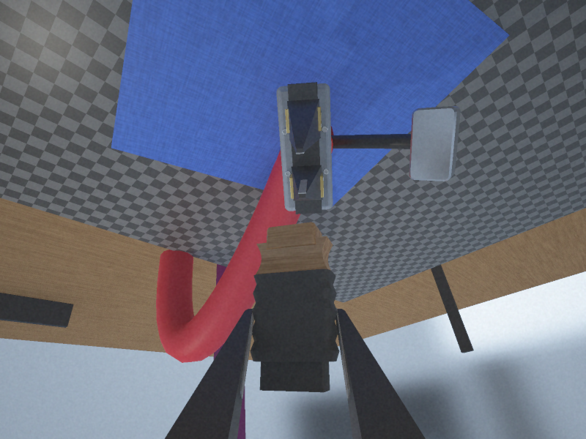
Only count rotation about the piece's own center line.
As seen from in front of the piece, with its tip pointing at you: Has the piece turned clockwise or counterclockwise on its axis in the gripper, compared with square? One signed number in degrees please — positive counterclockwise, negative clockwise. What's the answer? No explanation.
-18.2
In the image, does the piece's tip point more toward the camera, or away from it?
Away
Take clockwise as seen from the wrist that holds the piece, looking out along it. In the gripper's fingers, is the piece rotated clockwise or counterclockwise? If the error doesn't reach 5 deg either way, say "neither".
Counterclockwise
